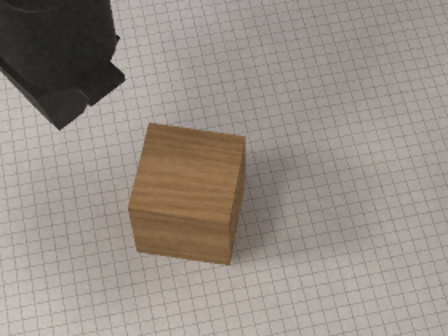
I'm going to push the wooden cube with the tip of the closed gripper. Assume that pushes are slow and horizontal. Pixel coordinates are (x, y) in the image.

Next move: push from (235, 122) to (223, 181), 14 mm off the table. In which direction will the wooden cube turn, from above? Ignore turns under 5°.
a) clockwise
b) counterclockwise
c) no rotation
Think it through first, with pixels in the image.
In the image, it goes mostly down.
The center of mass is at (190, 195). Projected to the push's height, it's at (191, 206).
The push's line passes right of the center of mass.
Pushing down, right of the center of mass, turns it clockwise.
Answer: a
